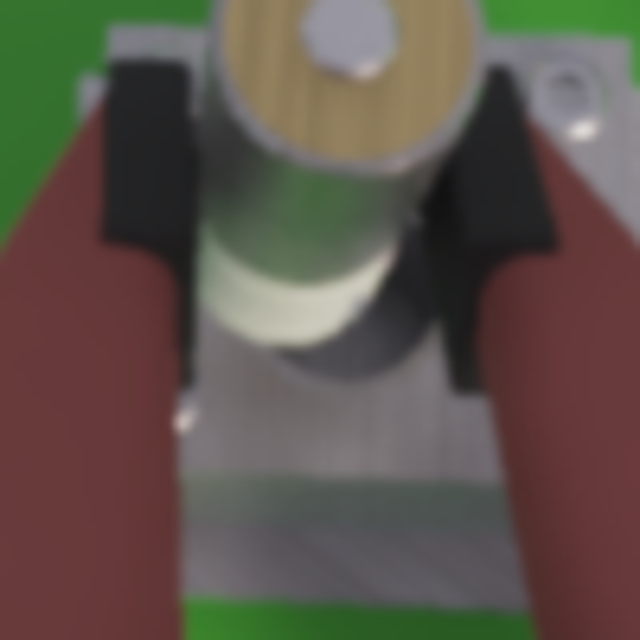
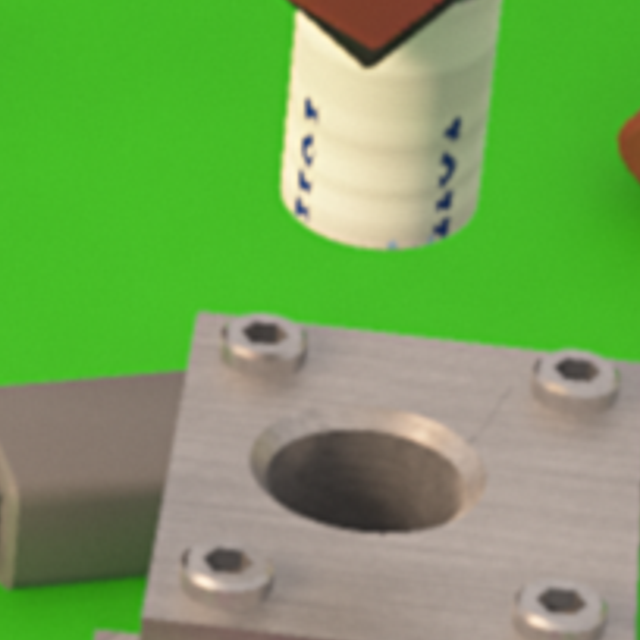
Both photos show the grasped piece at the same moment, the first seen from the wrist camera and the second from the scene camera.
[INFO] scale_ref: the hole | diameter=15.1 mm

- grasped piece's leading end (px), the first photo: [280, 240]
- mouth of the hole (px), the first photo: [344, 280]
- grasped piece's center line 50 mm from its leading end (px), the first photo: [348, 34]
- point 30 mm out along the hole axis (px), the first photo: [346, 186]
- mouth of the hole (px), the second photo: [368, 468]
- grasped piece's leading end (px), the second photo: [379, 196]
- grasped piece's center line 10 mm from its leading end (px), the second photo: [391, 81]
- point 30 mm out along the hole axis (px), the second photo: [411, 114]
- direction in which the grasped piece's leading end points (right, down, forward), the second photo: [-0.02, 0.76, 0.65]
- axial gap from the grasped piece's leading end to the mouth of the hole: 20.5 mm
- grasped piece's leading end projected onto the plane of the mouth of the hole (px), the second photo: [350, 433]
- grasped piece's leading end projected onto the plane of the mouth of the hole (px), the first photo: [285, 299]

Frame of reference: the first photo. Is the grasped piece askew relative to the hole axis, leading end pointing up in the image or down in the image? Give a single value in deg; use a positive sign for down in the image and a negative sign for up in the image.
-1

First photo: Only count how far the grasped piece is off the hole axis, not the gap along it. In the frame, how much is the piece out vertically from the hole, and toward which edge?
1.4 mm, toward the bottom edge

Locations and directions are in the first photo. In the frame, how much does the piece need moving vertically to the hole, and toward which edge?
1.4 mm, toward the top edge

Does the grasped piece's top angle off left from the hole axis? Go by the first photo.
no

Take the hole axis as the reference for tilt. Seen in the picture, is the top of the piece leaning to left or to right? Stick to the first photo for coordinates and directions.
right
